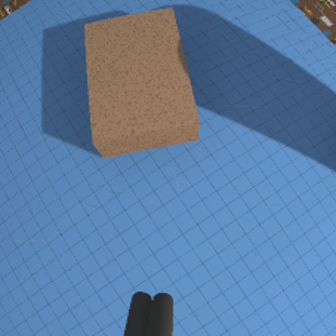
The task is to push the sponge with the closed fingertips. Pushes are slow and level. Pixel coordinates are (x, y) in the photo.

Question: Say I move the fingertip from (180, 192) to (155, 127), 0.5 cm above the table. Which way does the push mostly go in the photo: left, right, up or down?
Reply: up

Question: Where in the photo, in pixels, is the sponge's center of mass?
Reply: (138, 77)

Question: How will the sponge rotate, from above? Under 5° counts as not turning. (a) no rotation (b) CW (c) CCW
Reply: a
